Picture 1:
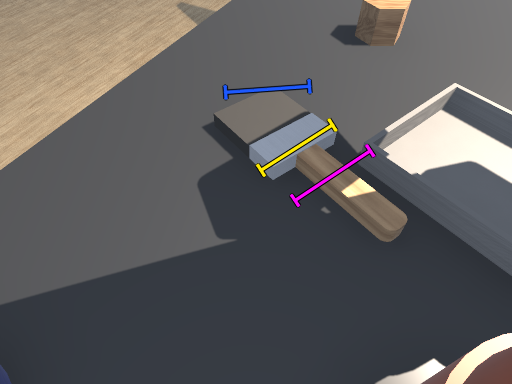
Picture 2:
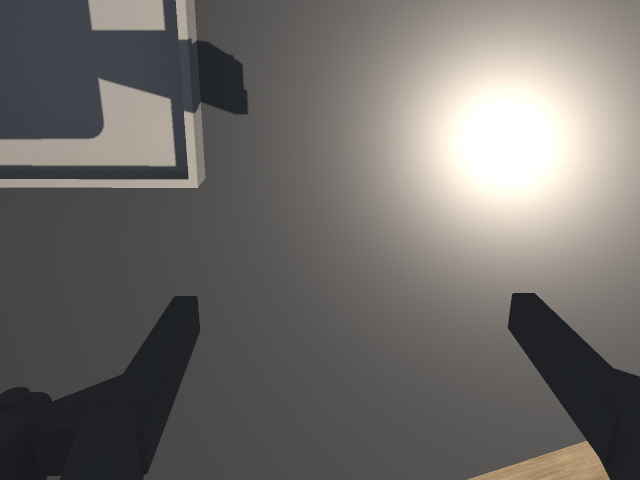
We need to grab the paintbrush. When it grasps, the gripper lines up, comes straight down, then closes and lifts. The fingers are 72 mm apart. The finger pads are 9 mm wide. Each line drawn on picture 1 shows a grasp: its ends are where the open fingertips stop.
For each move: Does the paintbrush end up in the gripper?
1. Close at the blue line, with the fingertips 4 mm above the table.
No.
